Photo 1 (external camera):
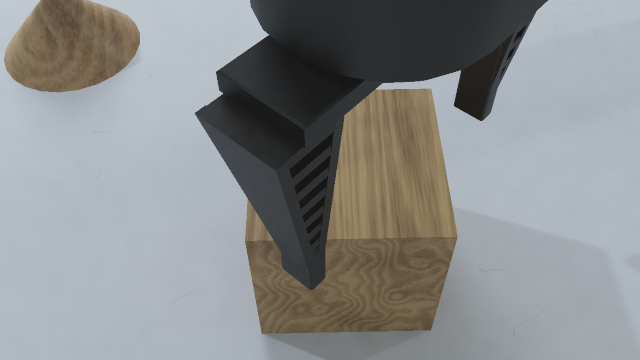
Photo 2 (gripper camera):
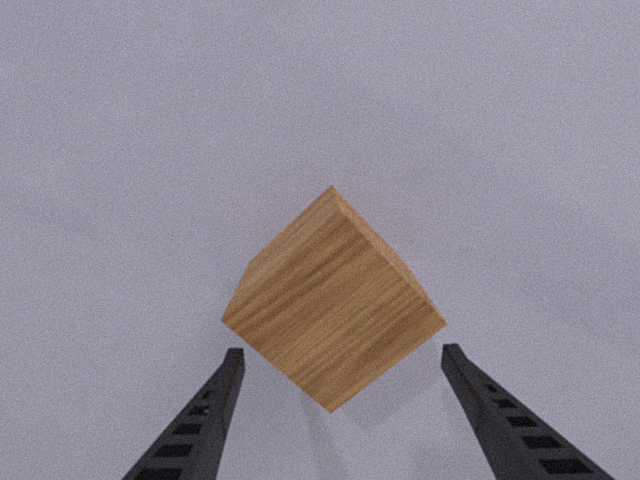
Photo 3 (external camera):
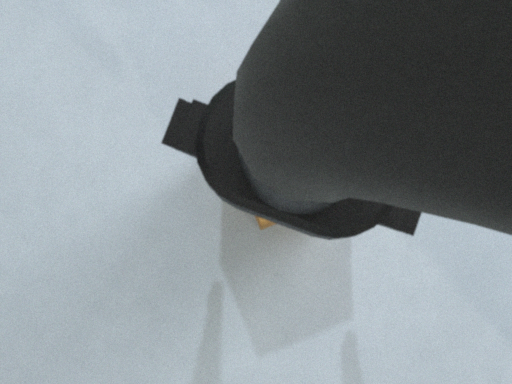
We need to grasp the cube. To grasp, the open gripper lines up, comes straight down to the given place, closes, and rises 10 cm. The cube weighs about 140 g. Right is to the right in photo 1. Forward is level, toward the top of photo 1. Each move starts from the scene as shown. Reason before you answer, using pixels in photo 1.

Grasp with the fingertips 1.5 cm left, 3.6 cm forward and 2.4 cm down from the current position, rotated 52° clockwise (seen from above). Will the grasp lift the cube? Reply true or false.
Open fingertips: [238, 142] and [448, 150]
Their height above the table: 3.6 cm
Way in: clear.
The fingers overlap it by 2.6 cm from their tips.
Width at the pads: 6.1 cm
Once gripped, the pads press on it head-on.
Weight: about 140 g
Center of mass: [344, 213], 2.9 cm horizontally from the middle of where it's gripped
The pads can hold that.
Answer: true

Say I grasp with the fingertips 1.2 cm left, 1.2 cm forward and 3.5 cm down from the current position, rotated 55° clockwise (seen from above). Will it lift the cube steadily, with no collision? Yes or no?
Open fingertips: [247, 208] and [462, 226]
Their height above the table: 2.4 cm
Way in: clear.
The fingers overlap it by 3.7 cm from their tips.
Width at the pads: 6.2 cm
Once gripped, the pads press on it about 5° from head-on.
Weight: about 140 g
Center of mass: [344, 213], 0.3 cm horizontally from the middle of where it's gripped
The pads can hold that.
Answer: Yes

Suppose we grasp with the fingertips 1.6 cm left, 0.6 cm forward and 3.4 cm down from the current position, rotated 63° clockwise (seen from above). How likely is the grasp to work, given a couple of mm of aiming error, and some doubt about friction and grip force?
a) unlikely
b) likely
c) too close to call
Open fingertips: [239, 207] and [453, 252]
Their height above the table: 2.6 cm
Way in: clear.
The fingers overlap it by 3.6 cm from their tips.
Width at the pads: 6.6 cm
Once gripped, the pads press on it about 15° from head-on.
Weight: about 140 g
Center of mass: [344, 213], 0.3 cm horizontally from the middle of where it's gripped
The pads can hold that.
Answer: b

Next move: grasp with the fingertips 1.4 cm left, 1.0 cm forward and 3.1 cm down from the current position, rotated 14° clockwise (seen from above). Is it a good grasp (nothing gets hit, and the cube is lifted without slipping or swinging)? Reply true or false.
Open fingertips: [253, 268] and [431, 165]
Their height above the table: 2.9 cm
Way in: a finger hits the cube at [250, 225].
Answer: false

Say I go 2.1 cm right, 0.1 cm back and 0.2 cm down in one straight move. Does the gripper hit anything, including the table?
Path of the gripper's tip: [396, 182] to [461, 188]
Height above the table: 6.0 cm to 5.8 cm
Nothing is in the way.
Answer: No
